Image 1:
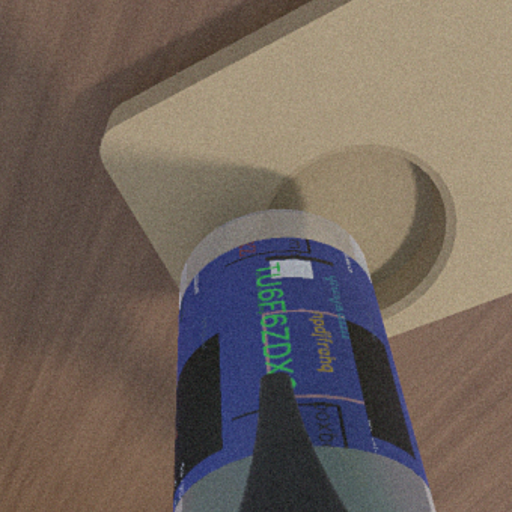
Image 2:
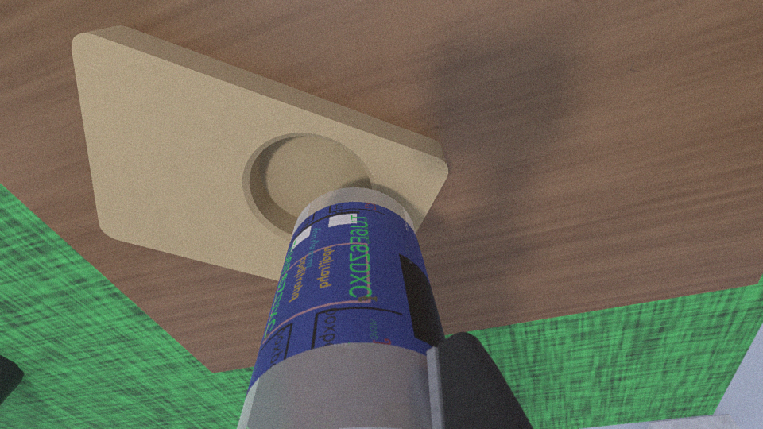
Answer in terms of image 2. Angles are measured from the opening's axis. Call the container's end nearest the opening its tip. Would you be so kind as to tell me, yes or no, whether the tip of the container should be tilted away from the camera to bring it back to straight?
No
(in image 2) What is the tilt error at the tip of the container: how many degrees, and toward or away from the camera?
7° away from the camera
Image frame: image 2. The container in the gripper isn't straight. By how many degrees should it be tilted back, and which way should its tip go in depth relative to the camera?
7°, tip toward the camera
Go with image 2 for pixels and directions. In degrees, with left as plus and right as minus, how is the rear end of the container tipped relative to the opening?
-3°
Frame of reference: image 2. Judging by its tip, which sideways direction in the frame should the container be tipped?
Right
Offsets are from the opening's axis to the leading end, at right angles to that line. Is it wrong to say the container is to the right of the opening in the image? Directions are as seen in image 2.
No
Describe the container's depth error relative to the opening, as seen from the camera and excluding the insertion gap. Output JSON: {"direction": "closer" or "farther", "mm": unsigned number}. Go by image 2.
{"direction": "farther", "mm": 7.1}
